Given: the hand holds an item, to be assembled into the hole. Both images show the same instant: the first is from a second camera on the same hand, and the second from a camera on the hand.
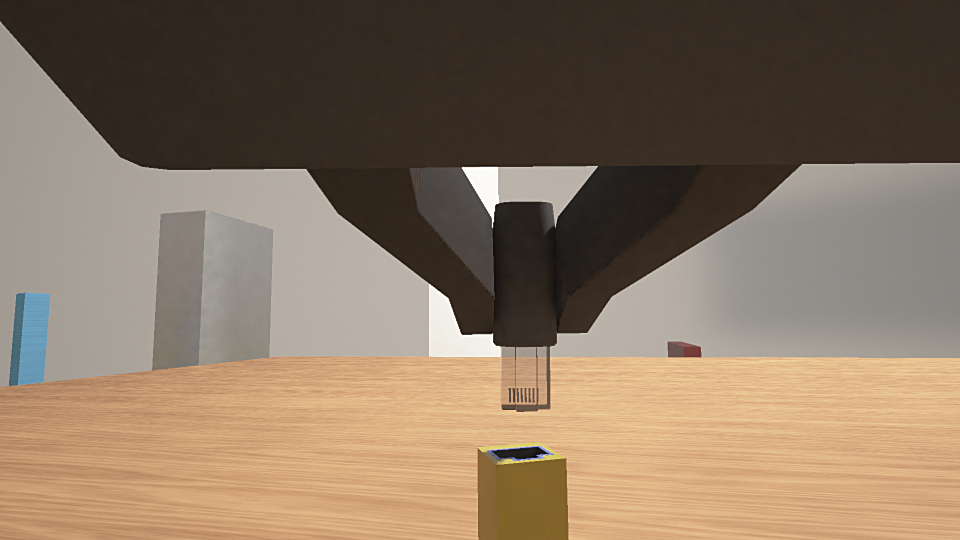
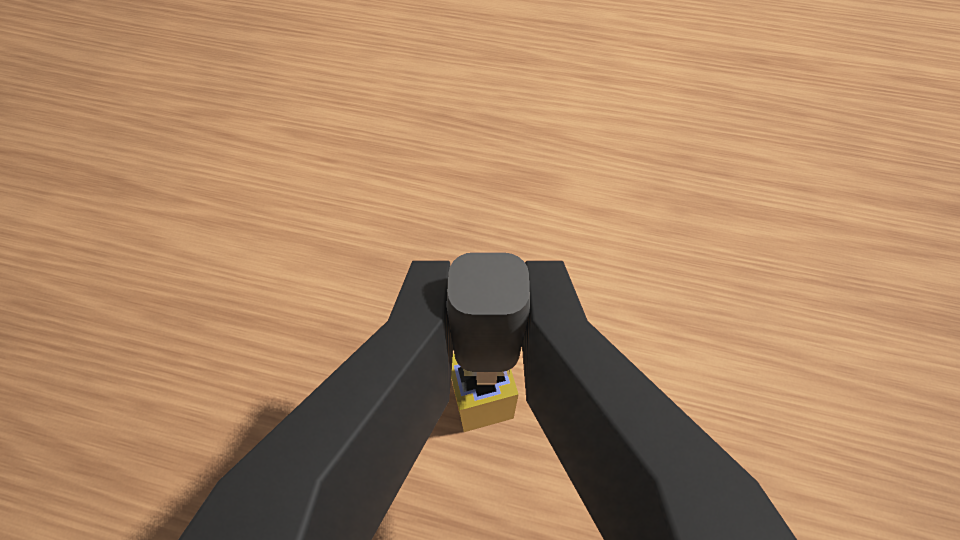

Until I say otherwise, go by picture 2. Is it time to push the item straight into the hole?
Not yet. Turn the item 15° anticlockwise, as seen from its top. Shift the item 1.4 mm to the left and 0.6 mm further from the camera. Then slide it straight in.
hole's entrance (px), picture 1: (519, 452)
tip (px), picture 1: (524, 407)
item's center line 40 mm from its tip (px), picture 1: (523, 243)
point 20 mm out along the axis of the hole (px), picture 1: (518, 368)
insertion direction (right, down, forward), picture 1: [0.01, 0.99, -0.10]
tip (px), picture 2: (486, 364)
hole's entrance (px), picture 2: (481, 374)
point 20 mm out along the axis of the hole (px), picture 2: (480, 349)
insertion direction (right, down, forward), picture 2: [0.00, 0.49, 0.87]
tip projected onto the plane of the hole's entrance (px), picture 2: (486, 376)
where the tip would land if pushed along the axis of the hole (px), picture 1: (525, 453)

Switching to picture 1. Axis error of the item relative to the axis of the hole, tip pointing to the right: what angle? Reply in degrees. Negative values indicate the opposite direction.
-1
